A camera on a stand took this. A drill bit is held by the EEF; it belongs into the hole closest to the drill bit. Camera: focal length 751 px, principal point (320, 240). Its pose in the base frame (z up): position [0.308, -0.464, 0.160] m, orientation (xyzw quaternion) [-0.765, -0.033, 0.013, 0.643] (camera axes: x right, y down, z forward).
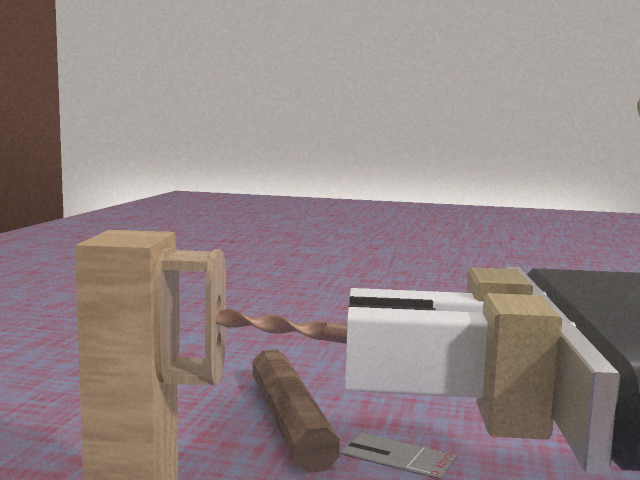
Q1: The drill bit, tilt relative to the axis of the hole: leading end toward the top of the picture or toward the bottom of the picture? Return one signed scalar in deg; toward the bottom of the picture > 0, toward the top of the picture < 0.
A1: -5
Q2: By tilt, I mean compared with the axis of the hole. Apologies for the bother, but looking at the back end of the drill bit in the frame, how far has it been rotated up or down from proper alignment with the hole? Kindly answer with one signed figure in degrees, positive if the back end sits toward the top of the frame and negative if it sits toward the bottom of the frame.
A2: -5°
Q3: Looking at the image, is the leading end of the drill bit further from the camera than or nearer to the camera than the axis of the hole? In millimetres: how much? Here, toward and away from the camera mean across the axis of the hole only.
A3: Nearer, 2.4 mm
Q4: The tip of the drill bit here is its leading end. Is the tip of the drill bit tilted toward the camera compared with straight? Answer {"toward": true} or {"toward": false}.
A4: {"toward": false}
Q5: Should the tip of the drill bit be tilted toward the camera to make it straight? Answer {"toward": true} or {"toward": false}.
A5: {"toward": true}
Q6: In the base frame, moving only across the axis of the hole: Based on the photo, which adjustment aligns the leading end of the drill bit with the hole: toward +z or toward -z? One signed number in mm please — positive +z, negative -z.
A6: 2.4
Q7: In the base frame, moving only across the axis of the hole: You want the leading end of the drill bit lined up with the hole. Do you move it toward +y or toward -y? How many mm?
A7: +y, 3.1 mm
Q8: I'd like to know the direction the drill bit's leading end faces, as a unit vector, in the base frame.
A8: [-0.98, 0.19, 0.04]
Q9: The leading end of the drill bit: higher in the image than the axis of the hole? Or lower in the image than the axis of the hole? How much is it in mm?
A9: Lower, 3.2 mm
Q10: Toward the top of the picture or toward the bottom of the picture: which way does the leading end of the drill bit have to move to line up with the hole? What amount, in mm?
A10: Up, 3.2 mm
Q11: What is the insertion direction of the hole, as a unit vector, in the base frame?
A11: [-1.00, 0.00, 0.00]
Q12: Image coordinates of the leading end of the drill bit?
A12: (219, 316)
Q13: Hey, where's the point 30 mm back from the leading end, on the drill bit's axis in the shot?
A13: (310, 329)
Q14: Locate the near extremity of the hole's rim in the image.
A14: (216, 306)
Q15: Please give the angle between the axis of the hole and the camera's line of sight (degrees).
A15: 79°
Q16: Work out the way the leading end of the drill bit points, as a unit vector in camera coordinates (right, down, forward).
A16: [-0.97, -0.10, 0.24]
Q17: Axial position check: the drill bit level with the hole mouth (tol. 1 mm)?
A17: Yes
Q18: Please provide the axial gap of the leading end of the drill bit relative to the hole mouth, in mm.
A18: 0.7 mm
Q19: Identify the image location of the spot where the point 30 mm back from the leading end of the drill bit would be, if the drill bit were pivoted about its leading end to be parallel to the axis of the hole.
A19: (313, 320)
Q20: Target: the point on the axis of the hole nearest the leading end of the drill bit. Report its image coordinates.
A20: (220, 306)
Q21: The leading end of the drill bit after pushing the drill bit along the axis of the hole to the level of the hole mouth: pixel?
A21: (216, 316)
